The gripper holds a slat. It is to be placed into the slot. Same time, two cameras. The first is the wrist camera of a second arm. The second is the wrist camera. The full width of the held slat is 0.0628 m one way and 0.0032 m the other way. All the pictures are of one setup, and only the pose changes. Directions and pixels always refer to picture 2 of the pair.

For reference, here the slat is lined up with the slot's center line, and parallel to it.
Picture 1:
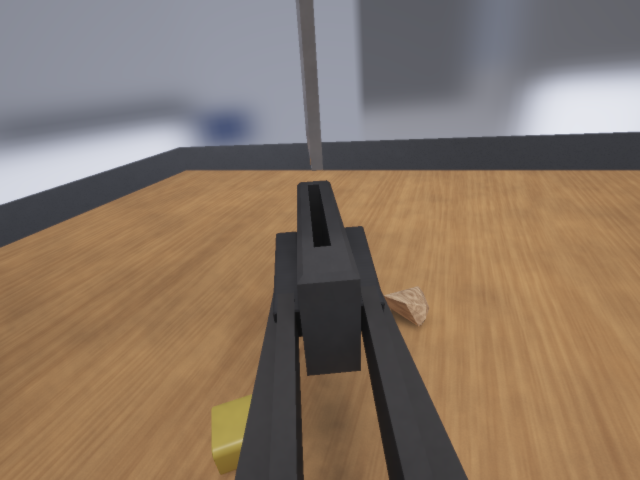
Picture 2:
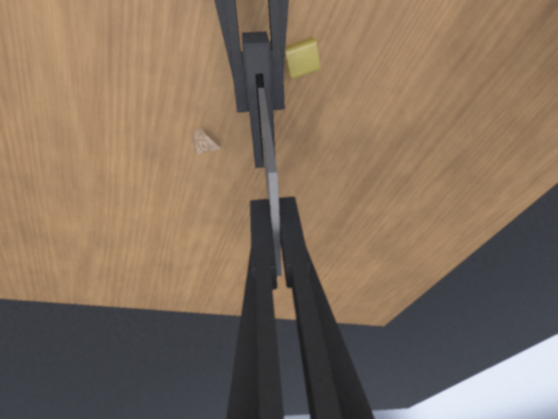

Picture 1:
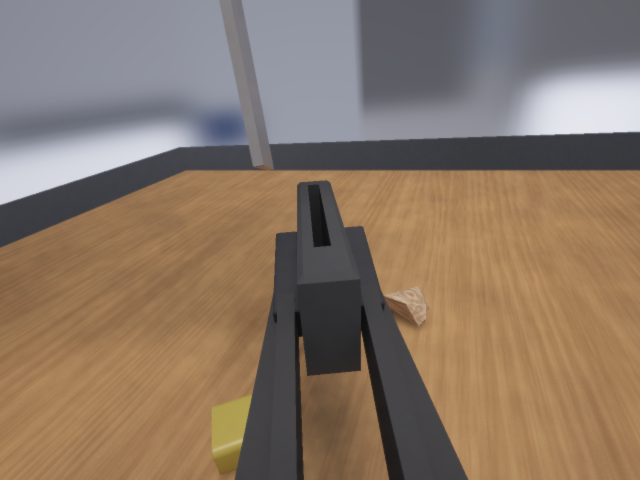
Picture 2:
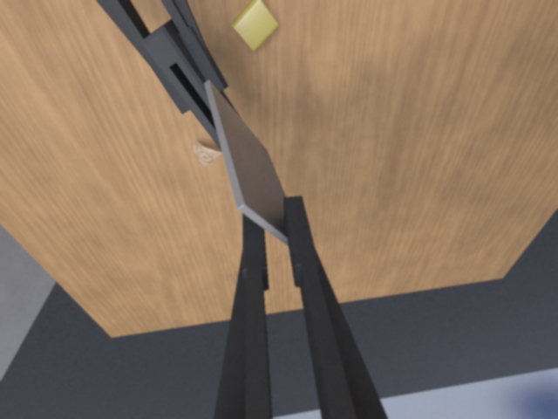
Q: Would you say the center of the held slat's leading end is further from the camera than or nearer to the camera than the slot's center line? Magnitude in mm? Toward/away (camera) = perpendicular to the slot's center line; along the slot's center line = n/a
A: nearer, 5 mm
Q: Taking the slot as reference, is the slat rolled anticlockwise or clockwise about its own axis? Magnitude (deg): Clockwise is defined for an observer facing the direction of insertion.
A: anticlockwise, 3°
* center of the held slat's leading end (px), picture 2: [240, 121]
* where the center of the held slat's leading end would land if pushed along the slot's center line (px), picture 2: [240, 110]
